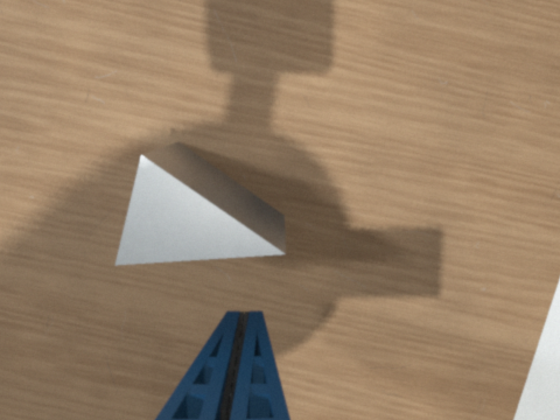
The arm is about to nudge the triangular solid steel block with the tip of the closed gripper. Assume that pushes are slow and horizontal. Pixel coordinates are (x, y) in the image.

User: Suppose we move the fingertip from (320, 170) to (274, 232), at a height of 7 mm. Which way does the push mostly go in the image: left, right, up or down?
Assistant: down

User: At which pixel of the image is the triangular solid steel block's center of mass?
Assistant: (196, 207)

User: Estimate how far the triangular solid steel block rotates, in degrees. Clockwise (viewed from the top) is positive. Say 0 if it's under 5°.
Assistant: 34
